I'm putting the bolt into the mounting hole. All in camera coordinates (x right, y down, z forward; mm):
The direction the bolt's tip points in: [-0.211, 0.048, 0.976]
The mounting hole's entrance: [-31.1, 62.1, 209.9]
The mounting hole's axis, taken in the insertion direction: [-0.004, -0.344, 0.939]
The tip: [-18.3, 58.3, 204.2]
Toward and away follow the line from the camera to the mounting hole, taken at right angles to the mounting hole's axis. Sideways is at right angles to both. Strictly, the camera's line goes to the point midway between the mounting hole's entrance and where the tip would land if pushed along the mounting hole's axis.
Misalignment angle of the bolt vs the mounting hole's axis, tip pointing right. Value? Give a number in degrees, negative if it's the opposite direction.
-8
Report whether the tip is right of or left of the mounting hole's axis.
right
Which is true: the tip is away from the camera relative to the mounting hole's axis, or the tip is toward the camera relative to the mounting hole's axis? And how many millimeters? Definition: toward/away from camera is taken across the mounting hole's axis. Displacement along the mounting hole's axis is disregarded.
toward, 8 mm
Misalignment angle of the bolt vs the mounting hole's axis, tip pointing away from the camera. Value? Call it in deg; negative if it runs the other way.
+25
